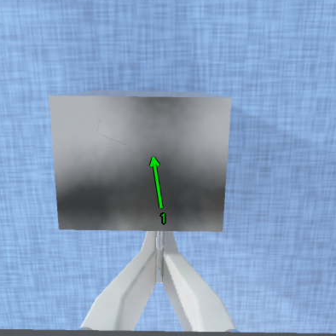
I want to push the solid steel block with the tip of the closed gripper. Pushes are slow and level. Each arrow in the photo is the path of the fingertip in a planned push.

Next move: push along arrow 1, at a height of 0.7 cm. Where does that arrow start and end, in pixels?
From [161, 207] to [153, 158]

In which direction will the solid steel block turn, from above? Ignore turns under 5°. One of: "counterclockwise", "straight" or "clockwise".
straight
